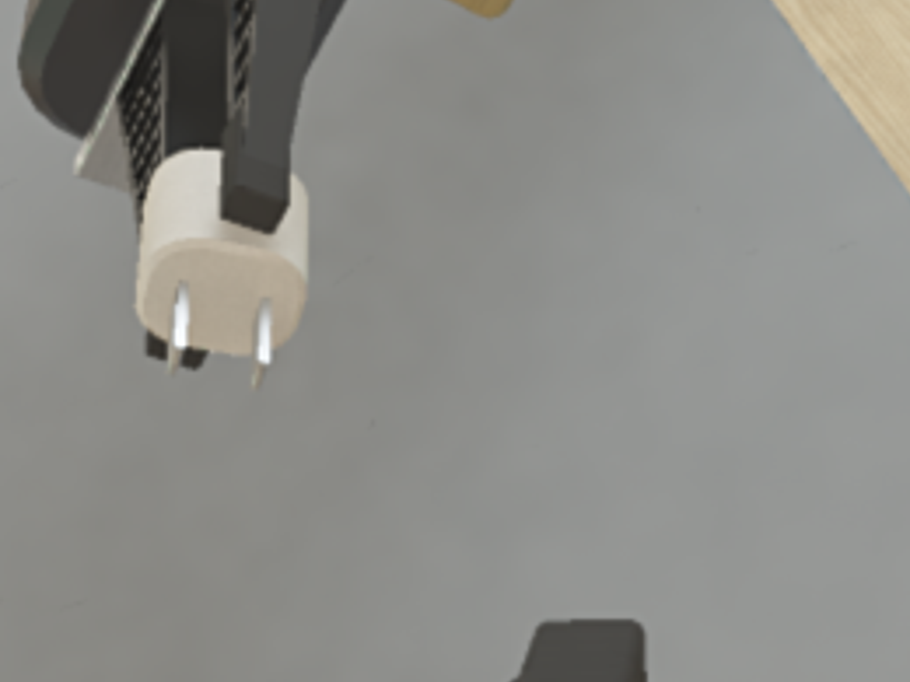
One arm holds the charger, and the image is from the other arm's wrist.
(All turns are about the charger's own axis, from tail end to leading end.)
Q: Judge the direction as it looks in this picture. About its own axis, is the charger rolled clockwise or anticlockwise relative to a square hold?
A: Anticlockwise
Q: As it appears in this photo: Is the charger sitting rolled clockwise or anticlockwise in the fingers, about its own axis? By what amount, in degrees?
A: 9° anticlockwise
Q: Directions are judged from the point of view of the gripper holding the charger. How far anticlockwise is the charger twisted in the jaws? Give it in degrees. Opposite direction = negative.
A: -9
